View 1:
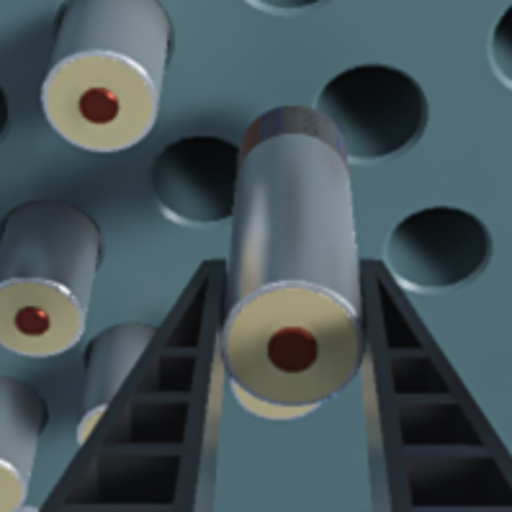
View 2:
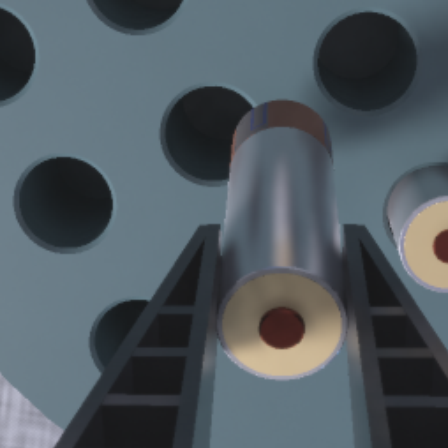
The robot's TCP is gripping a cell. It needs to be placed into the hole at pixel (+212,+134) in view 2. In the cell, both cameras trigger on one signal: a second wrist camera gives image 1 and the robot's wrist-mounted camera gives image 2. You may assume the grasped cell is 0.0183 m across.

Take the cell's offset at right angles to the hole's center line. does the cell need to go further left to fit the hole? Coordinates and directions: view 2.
yes
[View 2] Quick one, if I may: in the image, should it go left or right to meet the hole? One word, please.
left
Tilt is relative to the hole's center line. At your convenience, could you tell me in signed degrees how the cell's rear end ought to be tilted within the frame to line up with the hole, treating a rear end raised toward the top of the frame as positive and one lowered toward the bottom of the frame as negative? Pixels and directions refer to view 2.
+10.8°
